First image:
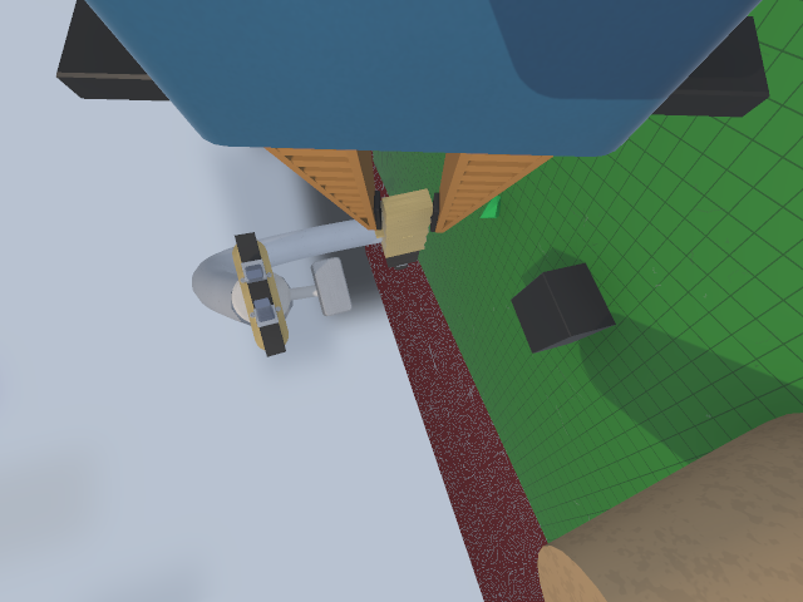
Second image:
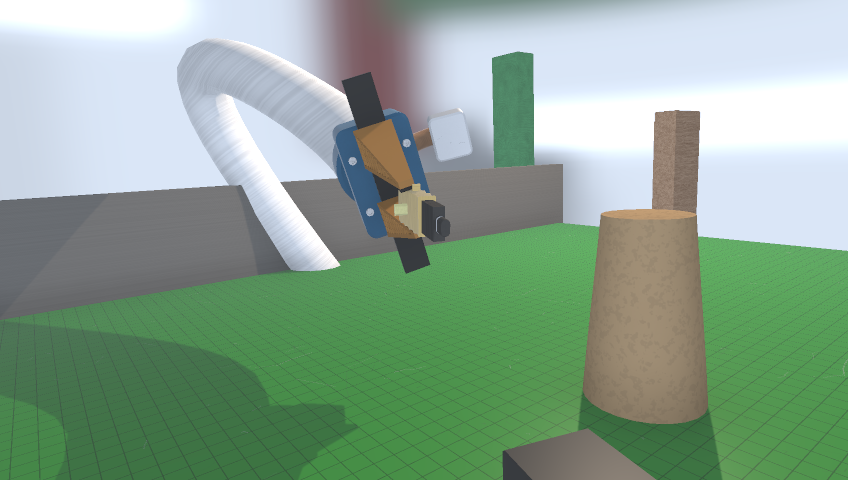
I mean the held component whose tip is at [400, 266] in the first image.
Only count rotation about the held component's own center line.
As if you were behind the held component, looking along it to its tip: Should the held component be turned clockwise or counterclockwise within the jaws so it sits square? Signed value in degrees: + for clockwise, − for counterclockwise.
17
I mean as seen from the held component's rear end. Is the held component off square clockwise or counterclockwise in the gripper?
counterclockwise
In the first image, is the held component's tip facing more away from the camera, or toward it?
away
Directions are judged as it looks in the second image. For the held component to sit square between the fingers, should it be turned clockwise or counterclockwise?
counterclockwise
